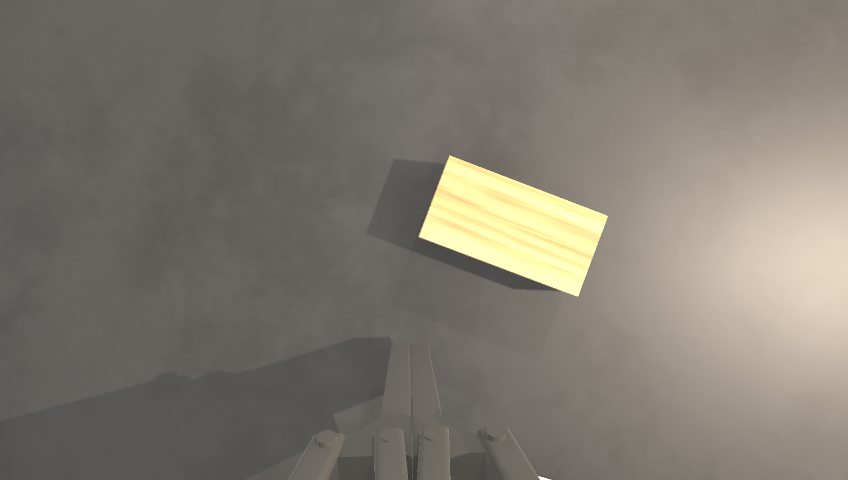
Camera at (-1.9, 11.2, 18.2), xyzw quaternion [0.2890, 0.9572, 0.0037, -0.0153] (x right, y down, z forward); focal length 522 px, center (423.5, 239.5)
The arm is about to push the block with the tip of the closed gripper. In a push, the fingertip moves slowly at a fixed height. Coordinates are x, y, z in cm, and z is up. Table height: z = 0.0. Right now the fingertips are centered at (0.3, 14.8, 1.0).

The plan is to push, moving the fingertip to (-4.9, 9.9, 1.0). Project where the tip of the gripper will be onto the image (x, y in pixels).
(459, 156)

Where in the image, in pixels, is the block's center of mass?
(508, 227)

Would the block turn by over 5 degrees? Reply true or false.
true
